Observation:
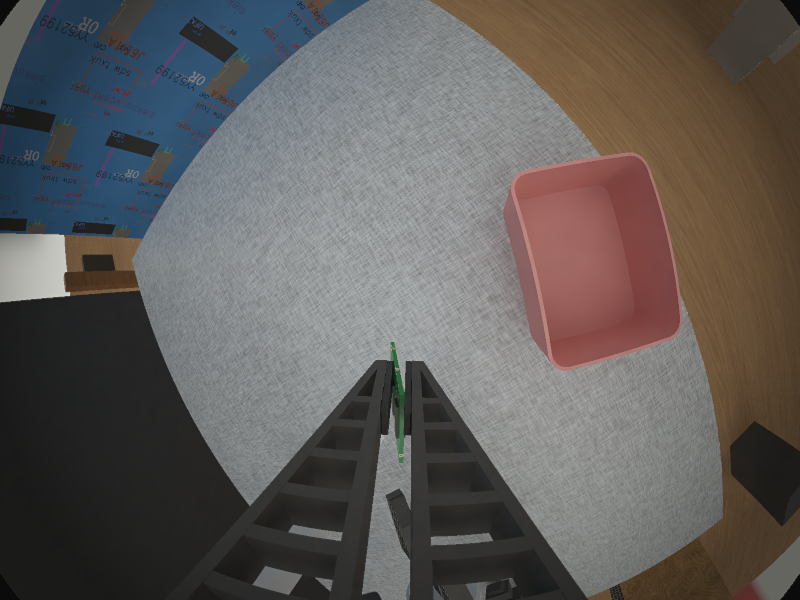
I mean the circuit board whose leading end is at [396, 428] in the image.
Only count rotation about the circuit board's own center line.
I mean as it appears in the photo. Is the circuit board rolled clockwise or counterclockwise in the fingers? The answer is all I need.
counterclockwise
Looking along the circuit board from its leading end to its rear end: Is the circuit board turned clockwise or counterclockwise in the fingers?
clockwise
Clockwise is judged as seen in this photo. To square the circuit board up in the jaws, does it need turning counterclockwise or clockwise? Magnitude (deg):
clockwise, 7°
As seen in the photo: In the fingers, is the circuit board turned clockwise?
no
